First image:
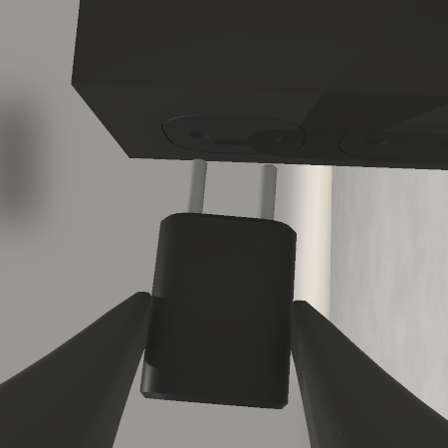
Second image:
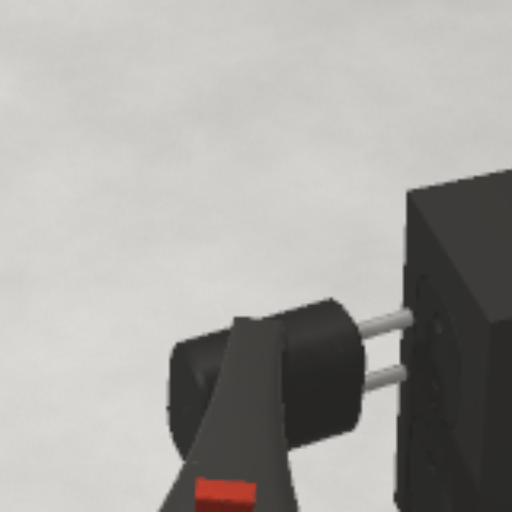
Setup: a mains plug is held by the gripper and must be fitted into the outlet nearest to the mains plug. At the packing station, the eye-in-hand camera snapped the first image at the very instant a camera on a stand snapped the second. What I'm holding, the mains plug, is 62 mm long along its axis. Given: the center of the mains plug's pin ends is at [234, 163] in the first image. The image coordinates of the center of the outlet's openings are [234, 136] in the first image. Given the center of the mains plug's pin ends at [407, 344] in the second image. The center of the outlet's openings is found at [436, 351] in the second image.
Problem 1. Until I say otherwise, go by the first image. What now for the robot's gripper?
Tilt the mains plug's back end 6.7° to the far side, pivoting on its tip. Twist it 4.1° counterclockwise, as seen from its back end. Shift the mains plug 5.0 mm to the near side. Then push it straight in.
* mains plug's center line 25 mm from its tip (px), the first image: [226, 253]
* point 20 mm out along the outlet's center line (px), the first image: [230, 210]
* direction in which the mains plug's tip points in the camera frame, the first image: [0.08, -0.96, 0.28]
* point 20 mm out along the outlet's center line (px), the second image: [363, 368]
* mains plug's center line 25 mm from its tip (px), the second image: [320, 370]
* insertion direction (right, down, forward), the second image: [0.94, -0.14, 0.31]
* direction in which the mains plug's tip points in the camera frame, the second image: [0.89, -0.17, 0.42]
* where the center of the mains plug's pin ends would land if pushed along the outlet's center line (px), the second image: [429, 339]
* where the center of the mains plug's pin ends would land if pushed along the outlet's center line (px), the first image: [235, 142]
